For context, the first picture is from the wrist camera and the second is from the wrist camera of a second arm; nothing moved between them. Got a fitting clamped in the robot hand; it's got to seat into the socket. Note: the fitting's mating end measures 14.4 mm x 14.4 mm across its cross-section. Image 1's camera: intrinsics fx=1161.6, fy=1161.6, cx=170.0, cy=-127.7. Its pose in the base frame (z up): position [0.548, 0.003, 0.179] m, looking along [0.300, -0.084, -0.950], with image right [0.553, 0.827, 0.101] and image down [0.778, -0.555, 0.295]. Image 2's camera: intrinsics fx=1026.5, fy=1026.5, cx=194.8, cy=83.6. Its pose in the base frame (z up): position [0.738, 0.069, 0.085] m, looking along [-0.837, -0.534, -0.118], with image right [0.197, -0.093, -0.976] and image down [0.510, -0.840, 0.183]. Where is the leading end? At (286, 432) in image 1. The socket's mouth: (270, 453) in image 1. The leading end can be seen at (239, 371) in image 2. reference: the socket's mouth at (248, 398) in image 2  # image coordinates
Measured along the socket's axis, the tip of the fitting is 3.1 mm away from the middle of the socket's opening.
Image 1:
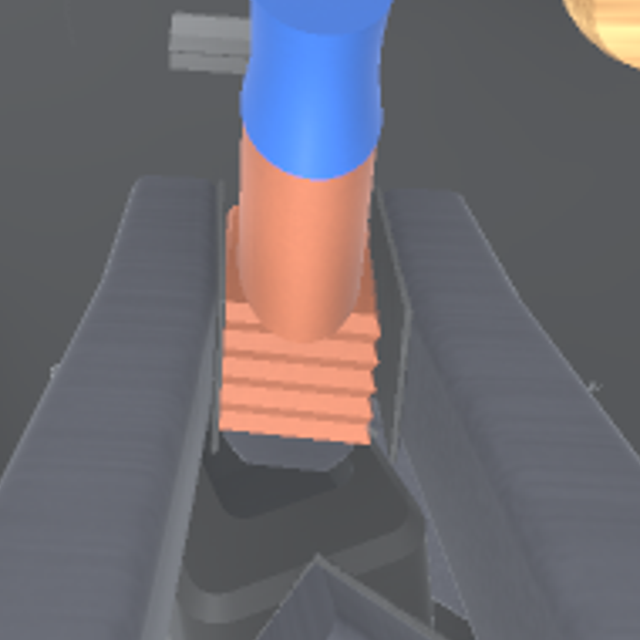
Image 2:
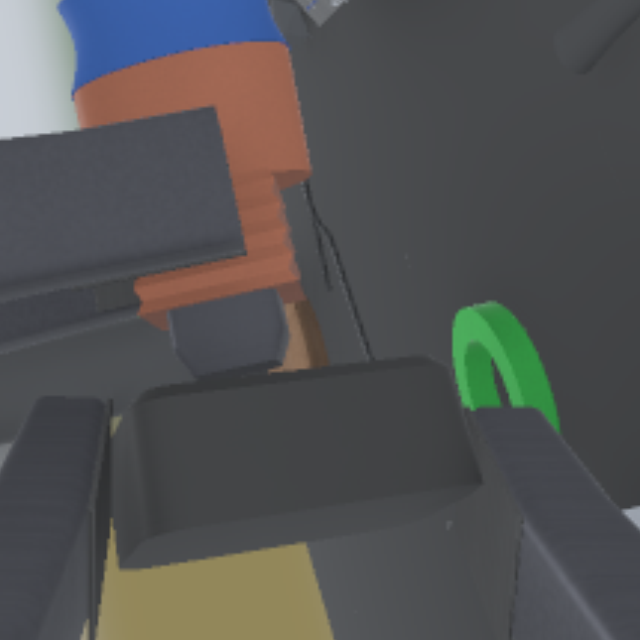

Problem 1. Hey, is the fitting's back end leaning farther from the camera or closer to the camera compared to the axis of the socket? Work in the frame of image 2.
closer
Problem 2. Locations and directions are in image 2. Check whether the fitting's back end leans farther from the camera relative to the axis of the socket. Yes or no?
no
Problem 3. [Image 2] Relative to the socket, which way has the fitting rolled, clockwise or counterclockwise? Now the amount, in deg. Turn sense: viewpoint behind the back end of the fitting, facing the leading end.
23° clockwise
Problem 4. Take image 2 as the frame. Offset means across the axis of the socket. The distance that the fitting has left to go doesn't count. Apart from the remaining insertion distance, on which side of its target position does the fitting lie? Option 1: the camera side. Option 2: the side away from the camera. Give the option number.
1
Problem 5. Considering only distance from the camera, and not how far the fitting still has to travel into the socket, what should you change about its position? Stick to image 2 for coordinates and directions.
Move it farther from the camera
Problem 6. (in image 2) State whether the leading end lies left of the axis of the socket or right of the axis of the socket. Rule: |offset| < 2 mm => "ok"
ok
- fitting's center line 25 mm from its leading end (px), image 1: (300, 244)
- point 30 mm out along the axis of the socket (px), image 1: (242, 230)
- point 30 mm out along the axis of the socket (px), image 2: (207, 190)
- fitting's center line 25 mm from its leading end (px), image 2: (202, 187)
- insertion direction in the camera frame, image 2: [0.17, 0.84, -0.51]
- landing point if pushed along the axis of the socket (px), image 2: (243, 395)
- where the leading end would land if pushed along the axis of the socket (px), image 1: (289, 454)
